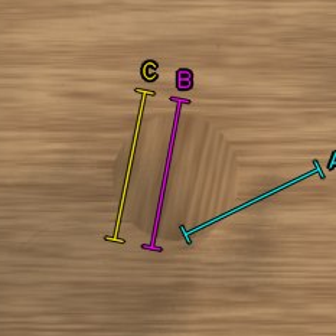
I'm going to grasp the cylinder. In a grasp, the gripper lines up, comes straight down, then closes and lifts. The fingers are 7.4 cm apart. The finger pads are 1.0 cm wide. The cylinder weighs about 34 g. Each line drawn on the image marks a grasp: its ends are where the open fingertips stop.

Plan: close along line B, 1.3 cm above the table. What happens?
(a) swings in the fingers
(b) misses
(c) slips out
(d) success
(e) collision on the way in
d
